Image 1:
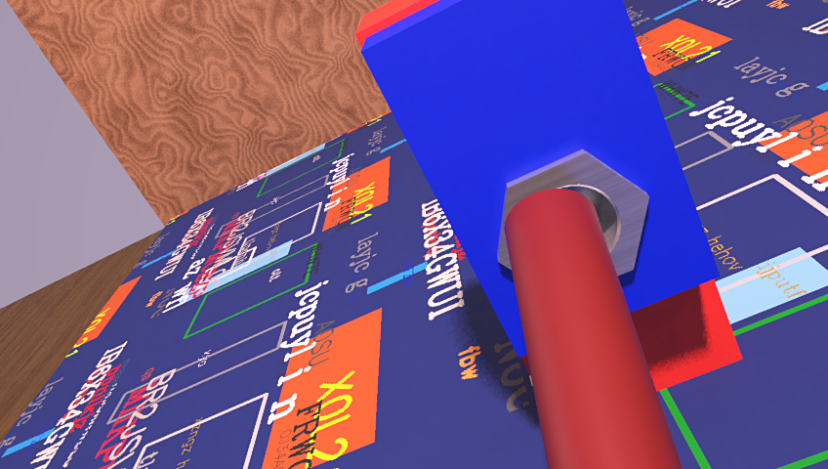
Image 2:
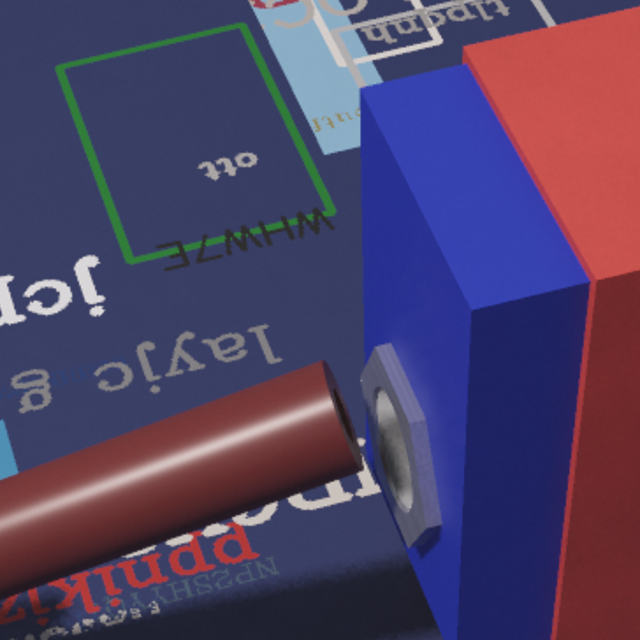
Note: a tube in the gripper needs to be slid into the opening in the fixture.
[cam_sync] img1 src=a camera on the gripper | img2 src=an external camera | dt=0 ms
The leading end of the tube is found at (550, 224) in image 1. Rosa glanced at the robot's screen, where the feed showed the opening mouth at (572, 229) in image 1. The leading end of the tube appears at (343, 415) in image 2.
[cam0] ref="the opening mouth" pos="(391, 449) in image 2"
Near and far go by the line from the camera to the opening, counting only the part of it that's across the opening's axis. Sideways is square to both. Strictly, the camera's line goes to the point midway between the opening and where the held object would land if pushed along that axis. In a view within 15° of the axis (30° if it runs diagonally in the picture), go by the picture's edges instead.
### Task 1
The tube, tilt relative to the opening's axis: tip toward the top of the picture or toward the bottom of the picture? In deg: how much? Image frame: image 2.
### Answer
Up, 6°
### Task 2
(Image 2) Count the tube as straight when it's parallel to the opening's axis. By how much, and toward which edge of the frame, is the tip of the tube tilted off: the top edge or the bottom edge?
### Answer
6° toward the top edge
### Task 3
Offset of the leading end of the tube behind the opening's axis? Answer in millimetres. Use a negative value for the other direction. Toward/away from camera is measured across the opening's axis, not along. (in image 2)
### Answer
-3.0
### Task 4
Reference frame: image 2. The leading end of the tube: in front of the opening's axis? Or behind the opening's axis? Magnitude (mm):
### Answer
In front, 3.0 mm
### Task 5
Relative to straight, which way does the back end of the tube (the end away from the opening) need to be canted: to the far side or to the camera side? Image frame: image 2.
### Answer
Camera side
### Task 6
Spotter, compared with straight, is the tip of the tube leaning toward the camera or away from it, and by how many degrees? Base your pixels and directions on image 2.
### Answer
Toward the camera, 17°
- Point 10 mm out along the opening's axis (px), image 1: (580, 246)
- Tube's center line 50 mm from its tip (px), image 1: (594, 395)
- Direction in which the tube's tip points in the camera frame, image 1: [-0.03, -0.67, 0.74]
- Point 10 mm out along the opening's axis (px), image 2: (342, 461)
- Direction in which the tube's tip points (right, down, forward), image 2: [0.93, -0.32, -0.21]
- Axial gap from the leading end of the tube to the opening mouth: 8.3 mm
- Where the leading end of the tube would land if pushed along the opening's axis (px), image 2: (384, 405)
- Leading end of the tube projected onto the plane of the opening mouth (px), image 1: (544, 211)
